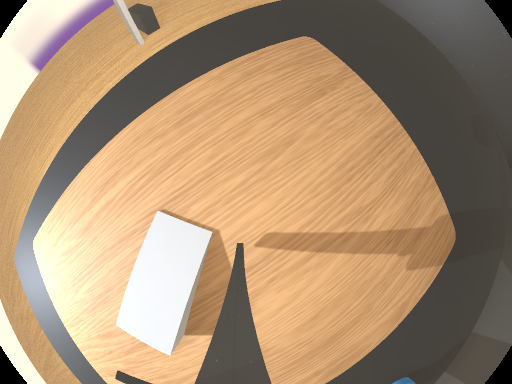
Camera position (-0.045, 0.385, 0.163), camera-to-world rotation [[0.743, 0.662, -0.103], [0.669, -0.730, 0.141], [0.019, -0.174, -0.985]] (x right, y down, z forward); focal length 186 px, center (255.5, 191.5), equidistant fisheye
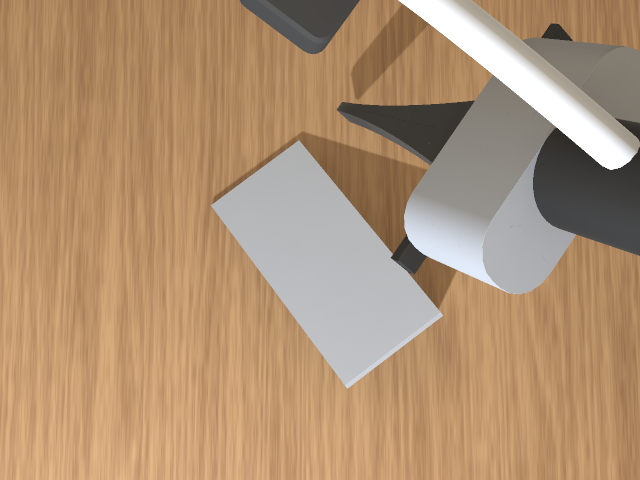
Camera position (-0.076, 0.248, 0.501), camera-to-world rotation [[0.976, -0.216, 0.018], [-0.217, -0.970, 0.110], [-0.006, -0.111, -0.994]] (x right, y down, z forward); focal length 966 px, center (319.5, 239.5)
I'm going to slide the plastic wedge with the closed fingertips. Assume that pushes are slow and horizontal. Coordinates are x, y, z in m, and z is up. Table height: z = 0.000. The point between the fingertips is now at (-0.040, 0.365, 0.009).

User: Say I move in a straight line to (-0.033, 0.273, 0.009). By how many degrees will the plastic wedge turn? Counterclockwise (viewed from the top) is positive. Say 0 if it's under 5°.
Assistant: -7
